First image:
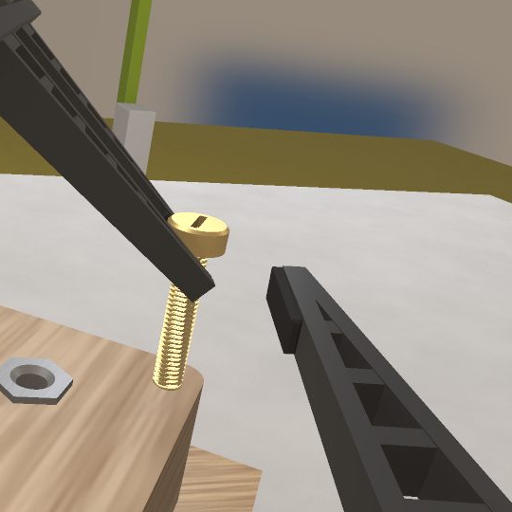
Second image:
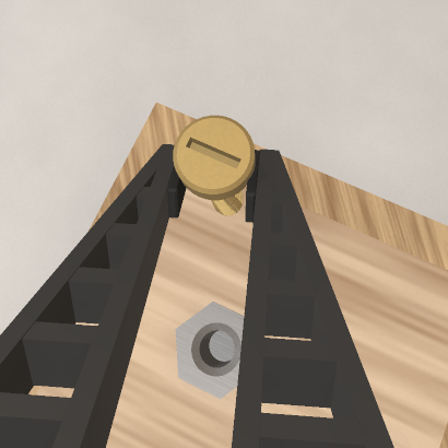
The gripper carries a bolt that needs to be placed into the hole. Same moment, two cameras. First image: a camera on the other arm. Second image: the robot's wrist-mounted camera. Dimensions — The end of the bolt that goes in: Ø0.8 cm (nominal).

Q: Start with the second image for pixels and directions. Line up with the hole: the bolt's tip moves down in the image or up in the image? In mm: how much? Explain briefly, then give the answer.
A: Tip at (228, 201), hole at (216, 349)
Gap along the axis ≈ 3.9 mm
Pushed straight in, it lands at (229, 203)
Its miss has a component of 145.1 px up in the image
Scale that way ≈ 4.06 px/mm
Offset = 145.1 / 4.06 = 35.7 mm
Answer: Down, 35.7 mm
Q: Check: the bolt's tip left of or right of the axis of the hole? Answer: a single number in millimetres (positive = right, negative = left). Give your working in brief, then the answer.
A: Tip at (228, 201), hole at (216, 349)
Gap along the axis ≈ 3.9 mm
Pushed straight in, it lands at (229, 203)
Its miss has a component of 11.2 px right
Scale that way ≈ 3.94 px/mm
Offset = 11.2 / 3.94 = 2.8 mm
Answer: 2.8
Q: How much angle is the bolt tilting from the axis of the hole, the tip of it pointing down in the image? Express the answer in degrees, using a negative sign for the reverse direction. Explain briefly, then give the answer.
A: Tip at (228, 201)
30 mm back along its center line: (219, 173)
If it were straight, that would be at (219, 173)
The difference has a component of 0.0 px down in the image
At about 4.67 px/mm, that's 0.0 / 4.67 = 0.0 mm
Its back end leans asin(0.0 / 30) = 0° that way
Answer: 0
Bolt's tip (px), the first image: (166, 382)
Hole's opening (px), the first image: (32, 376)
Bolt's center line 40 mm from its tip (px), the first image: (194, 244)
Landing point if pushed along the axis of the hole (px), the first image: (164, 395)
